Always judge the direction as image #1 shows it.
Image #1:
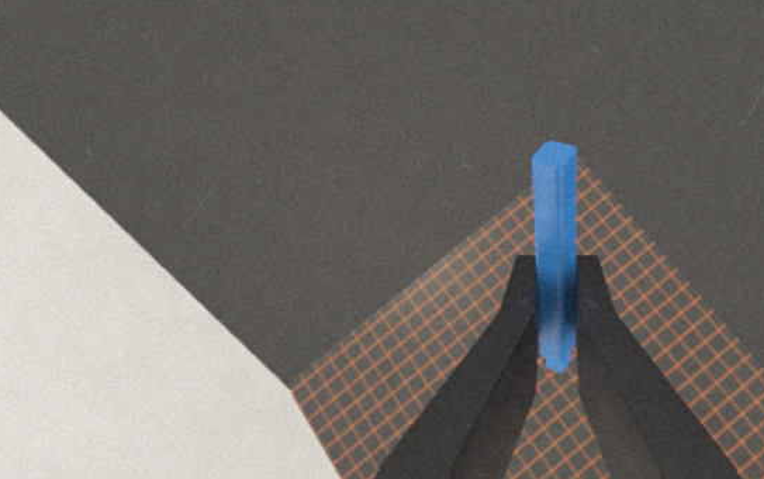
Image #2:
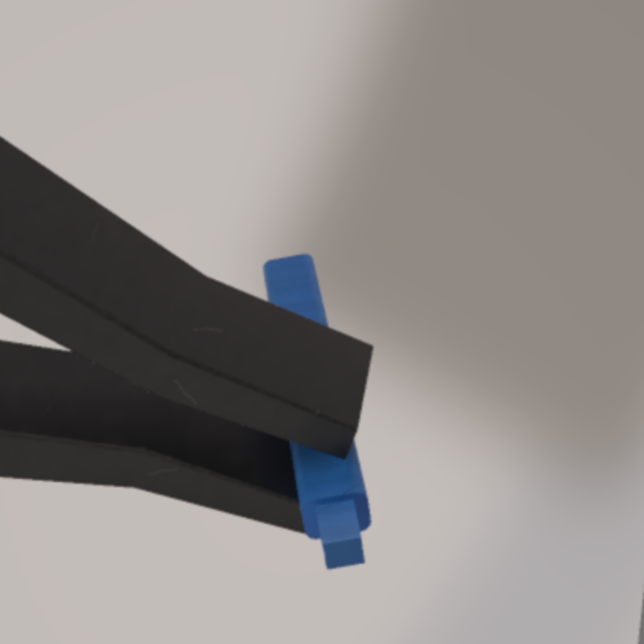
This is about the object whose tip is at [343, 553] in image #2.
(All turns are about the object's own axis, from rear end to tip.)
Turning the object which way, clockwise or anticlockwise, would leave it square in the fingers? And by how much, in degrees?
Anticlockwise, 25°

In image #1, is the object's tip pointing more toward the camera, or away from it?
Away

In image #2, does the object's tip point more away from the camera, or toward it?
Toward
